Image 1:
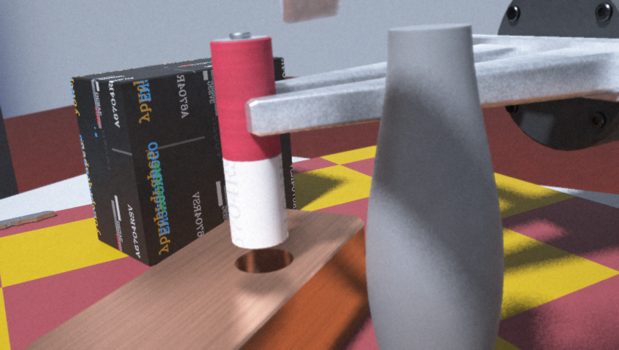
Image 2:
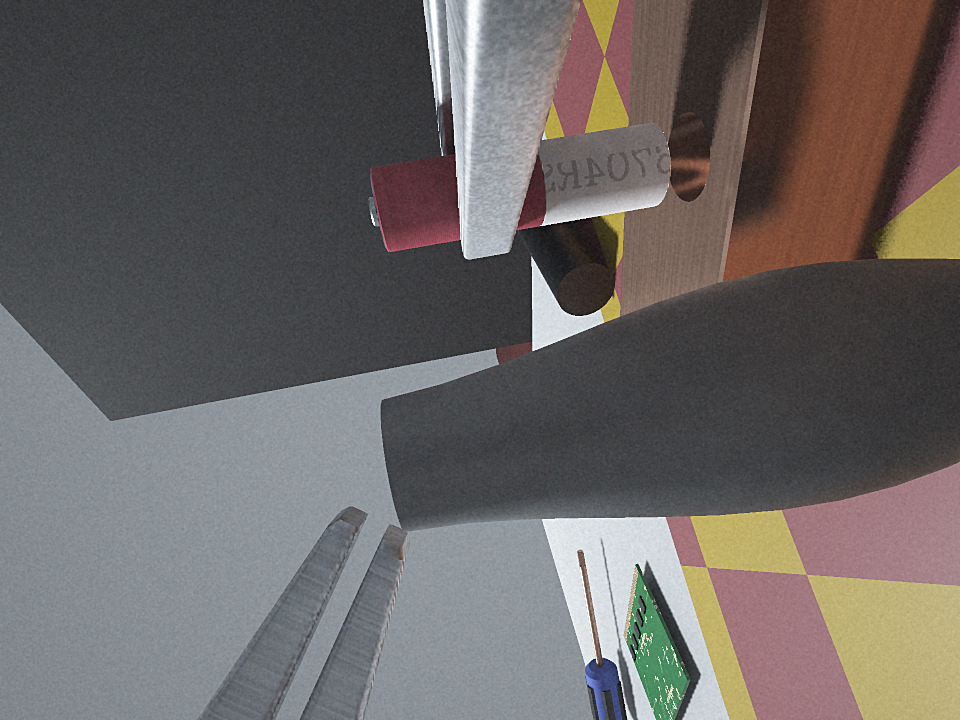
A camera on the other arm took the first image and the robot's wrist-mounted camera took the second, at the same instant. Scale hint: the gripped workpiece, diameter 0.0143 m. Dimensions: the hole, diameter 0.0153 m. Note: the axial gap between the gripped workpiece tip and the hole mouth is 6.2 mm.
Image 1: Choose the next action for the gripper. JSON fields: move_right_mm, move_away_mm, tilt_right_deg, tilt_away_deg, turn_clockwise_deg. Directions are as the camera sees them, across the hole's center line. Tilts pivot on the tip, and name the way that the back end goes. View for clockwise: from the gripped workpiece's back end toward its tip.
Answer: {"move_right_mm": 0.4, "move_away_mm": 0.2, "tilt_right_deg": 0, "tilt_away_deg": 0, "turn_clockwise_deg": 0}
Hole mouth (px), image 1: (264,260)
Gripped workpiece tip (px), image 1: (260,238)
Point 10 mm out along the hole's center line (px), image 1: (260,224)
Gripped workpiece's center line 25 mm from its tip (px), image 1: (250,143)
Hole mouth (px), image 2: (686,158)
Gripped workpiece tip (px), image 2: (653,165)
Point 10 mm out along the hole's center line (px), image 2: (634,167)
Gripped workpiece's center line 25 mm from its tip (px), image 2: (518,187)
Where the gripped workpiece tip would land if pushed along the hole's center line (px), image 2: (685,160)
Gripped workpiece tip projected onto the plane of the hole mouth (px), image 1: (262,261)
